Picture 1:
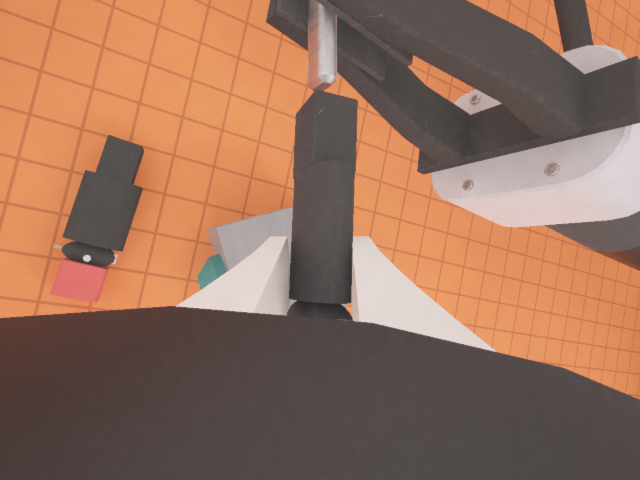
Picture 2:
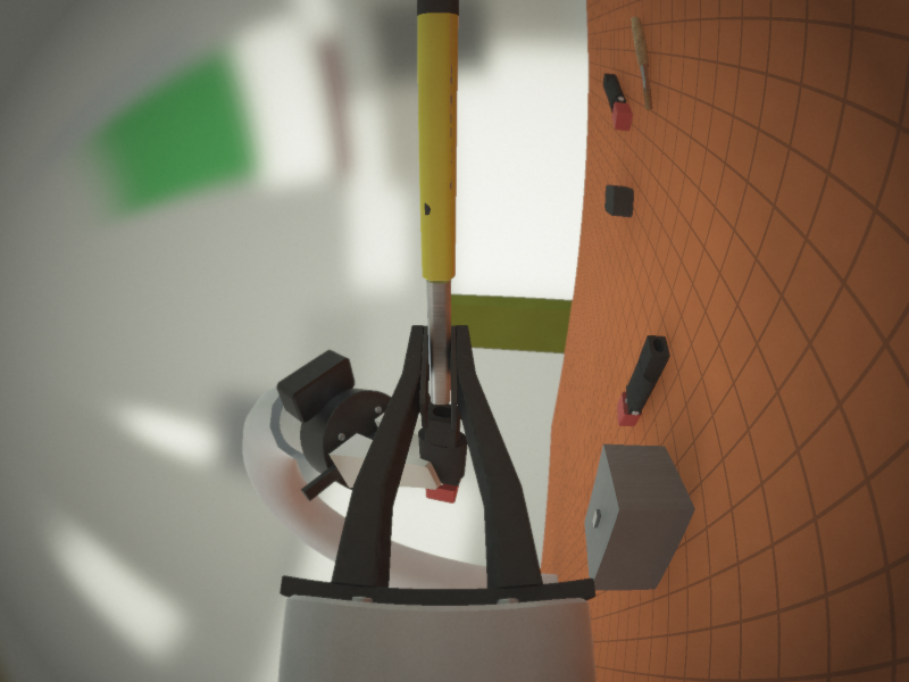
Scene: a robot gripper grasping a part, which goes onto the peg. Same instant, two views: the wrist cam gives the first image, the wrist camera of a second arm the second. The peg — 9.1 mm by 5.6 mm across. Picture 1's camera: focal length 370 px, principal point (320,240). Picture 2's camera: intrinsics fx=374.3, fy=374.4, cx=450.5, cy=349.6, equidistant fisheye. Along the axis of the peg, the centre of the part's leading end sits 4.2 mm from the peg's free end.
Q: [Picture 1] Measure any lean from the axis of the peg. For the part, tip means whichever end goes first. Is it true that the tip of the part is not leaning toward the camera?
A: Yes
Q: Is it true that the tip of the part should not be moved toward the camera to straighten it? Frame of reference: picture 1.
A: No
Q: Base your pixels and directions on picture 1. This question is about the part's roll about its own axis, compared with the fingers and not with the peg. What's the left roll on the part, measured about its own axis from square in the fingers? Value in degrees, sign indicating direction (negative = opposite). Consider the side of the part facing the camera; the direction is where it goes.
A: -26
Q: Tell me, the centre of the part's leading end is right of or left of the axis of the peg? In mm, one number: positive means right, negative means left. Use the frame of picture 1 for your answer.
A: 1.0
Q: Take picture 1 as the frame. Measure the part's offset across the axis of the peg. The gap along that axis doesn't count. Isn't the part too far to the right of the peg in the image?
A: Yes
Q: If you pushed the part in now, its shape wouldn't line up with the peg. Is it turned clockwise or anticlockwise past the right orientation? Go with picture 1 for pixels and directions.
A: It's turned anticlockwise past it.
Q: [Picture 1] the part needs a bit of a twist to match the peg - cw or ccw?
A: cw
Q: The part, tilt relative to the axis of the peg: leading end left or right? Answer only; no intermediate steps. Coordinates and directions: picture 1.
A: right
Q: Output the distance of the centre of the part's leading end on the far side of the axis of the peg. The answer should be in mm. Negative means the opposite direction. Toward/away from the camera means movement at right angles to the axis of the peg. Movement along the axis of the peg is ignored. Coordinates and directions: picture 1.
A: 2.3
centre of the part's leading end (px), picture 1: (325,107)
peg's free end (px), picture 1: (321,87)
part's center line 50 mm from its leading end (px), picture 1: (318,295)
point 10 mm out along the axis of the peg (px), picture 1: (321,124)
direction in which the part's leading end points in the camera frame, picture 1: [0.04, -0.99, 0.11]
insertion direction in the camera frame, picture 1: [0.01, -1.00, 0.07]
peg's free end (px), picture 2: (440,402)
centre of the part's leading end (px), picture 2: (443,412)
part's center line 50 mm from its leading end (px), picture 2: (442,469)
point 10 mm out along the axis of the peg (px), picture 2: (440,417)
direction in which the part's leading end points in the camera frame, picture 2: [0.02, -0.77, -0.63]
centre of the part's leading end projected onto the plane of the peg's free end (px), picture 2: (443,405)
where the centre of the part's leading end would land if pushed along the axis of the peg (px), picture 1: (325,91)
